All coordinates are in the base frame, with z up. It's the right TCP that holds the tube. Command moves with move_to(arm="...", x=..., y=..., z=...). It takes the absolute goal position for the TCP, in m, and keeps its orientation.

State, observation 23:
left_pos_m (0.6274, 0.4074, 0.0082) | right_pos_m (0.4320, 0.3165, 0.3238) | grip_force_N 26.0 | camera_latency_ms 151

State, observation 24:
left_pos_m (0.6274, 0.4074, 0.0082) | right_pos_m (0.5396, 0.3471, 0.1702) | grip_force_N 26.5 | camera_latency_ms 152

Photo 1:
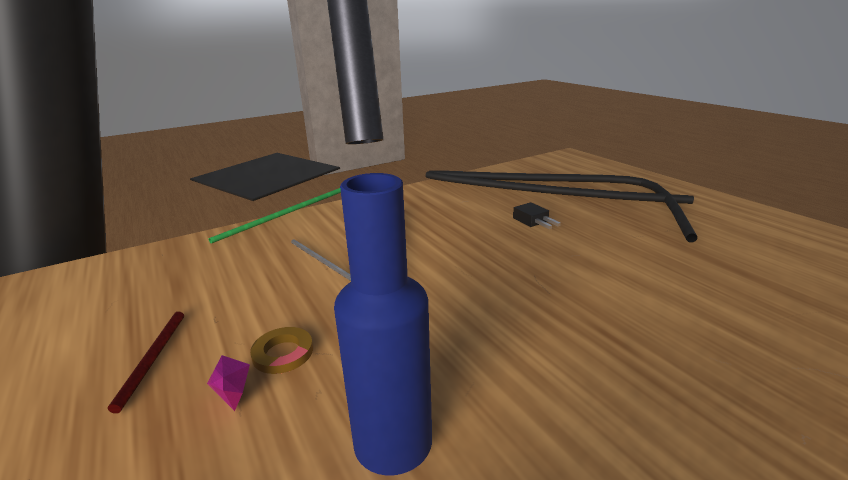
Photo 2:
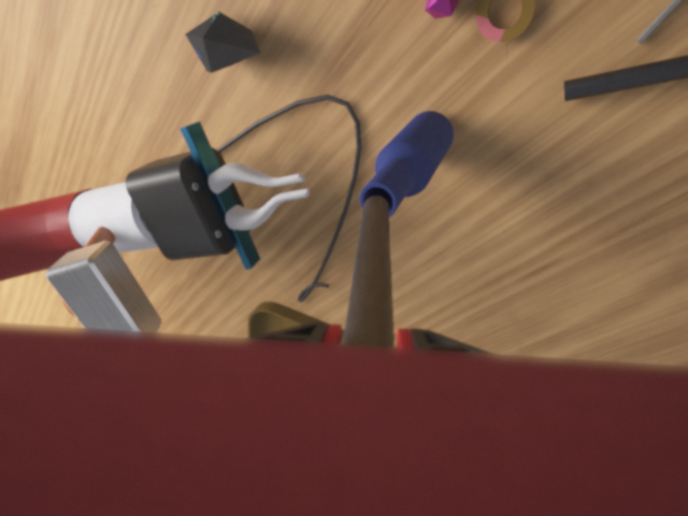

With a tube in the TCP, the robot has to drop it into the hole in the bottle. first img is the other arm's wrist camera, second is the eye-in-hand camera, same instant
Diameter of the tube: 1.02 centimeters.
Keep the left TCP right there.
move_to(arm="left", x=0.6274, y=0.4074, z=0.0082)

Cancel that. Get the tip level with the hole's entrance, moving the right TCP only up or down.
move_to(arm="right", x=0.5396, y=0.3471, z=0.1598)
